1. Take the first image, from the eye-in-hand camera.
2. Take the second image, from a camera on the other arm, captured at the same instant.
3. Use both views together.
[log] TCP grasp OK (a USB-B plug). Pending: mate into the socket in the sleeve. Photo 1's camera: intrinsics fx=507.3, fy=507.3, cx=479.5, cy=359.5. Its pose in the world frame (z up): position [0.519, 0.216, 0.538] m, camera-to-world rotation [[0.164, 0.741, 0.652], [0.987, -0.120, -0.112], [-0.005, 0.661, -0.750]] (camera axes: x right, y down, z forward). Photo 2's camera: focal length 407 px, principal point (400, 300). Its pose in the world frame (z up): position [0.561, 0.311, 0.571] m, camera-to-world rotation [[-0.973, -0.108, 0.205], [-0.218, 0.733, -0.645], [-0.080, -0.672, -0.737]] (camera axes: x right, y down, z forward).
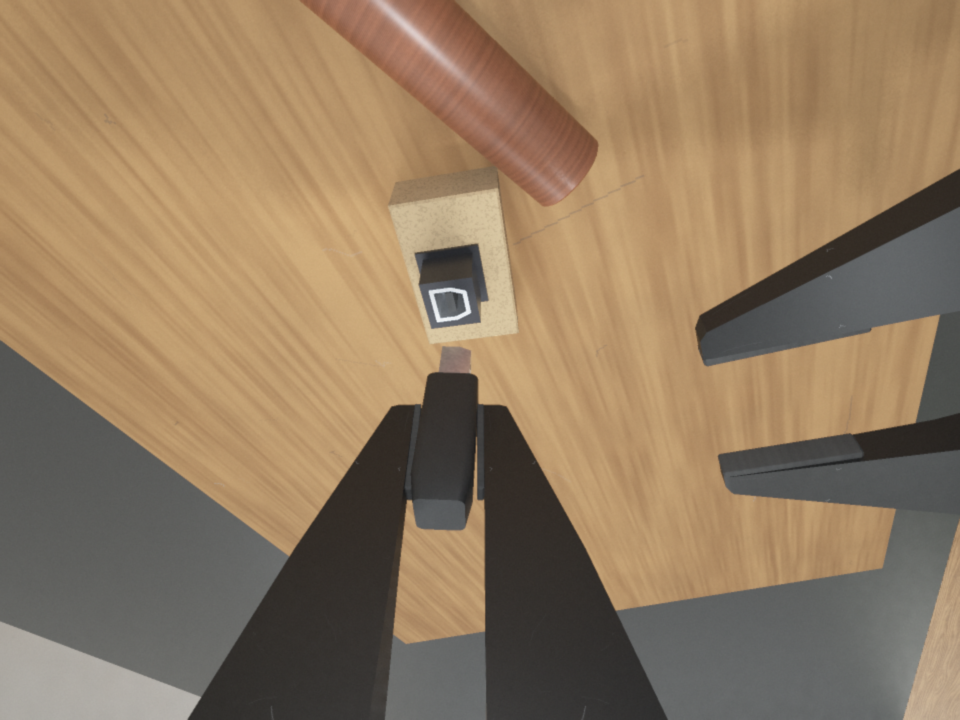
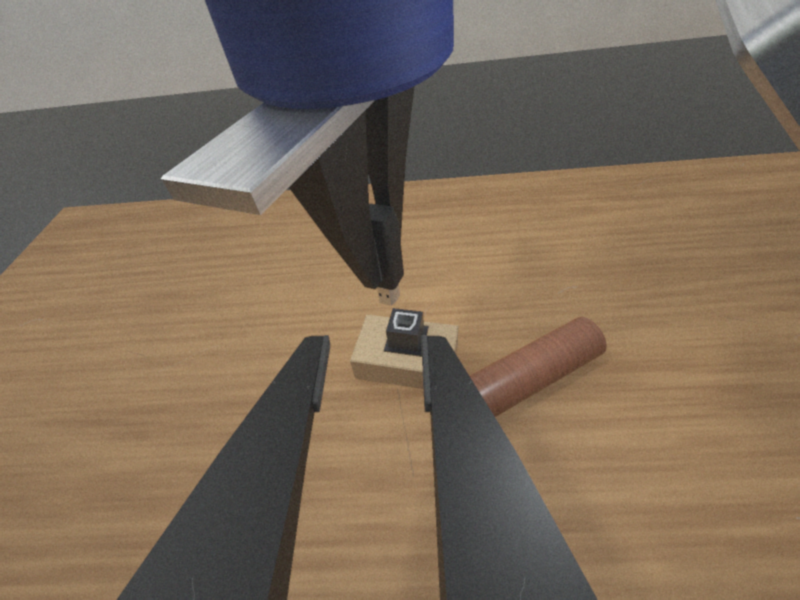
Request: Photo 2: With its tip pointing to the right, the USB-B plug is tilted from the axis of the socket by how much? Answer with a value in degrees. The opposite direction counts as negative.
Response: 0

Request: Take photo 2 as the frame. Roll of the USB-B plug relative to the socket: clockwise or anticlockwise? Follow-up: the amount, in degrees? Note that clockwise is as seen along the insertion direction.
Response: Clockwise, 9 degrees

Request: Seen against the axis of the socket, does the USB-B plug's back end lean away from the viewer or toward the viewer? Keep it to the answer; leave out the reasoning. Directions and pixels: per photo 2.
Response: Away

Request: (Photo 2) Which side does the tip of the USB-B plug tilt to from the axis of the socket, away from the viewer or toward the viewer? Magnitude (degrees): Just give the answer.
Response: Toward, 3 degrees
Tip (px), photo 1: (457, 357)
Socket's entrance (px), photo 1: (450, 304)
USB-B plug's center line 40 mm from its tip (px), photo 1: (442, 492)
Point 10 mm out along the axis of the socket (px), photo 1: (448, 326)
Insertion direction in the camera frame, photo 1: [0.00, -0.66, 0.75]
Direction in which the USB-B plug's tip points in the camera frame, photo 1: [0.04, -0.68, 0.73]
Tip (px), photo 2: (388, 299)
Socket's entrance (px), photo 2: (404, 321)
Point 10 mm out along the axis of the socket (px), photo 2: (403, 307)
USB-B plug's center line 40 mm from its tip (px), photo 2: (377, 223)
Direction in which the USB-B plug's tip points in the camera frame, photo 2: [0.09, 0.70, 0.71]
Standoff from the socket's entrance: 16 mm
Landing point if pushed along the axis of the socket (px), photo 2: (392, 321)
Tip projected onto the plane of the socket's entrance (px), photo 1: (459, 320)

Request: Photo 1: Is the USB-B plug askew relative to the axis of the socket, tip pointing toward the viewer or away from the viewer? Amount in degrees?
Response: Toward, 2 degrees

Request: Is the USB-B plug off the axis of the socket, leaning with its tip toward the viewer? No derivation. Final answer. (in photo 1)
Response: Yes

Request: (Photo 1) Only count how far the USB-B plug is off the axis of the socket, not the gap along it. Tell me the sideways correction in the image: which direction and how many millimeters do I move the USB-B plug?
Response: Left, 3 mm

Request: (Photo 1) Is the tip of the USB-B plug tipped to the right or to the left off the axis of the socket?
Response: Right

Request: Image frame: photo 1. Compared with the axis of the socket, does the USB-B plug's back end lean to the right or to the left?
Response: Left
